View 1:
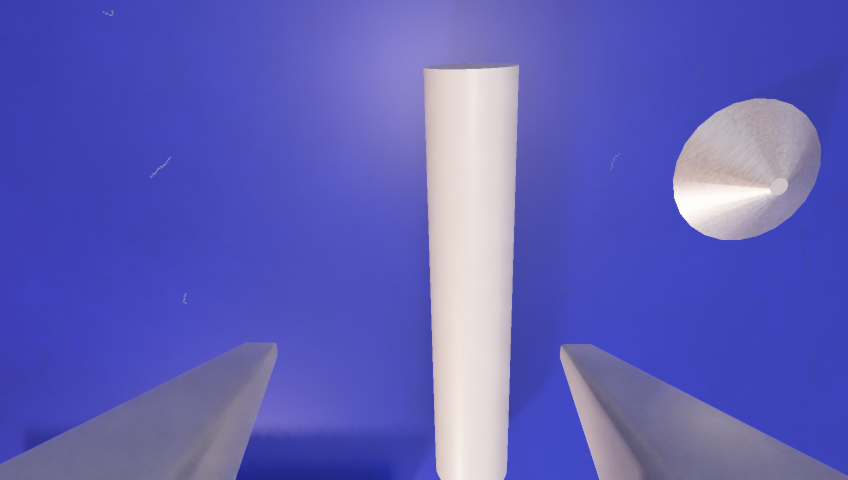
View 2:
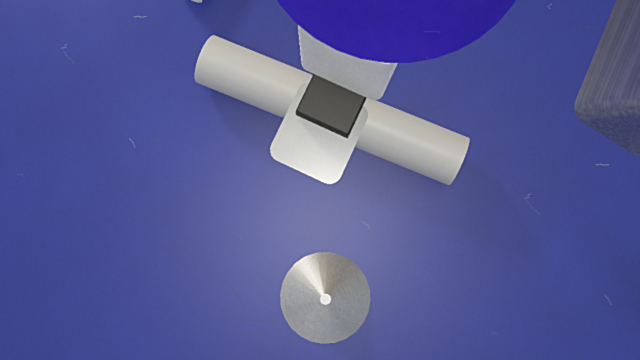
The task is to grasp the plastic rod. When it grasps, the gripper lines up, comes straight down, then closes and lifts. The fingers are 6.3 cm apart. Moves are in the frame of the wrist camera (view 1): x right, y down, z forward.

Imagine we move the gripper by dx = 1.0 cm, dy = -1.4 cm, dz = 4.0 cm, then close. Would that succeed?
Yes.

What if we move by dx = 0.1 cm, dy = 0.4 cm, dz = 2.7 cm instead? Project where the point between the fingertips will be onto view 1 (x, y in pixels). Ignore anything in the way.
[423, 344]

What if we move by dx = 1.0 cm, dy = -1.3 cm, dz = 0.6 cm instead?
[461, 288]

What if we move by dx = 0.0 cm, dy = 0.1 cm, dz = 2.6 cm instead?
[419, 332]

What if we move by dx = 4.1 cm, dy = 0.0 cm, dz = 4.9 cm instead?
[552, 318]
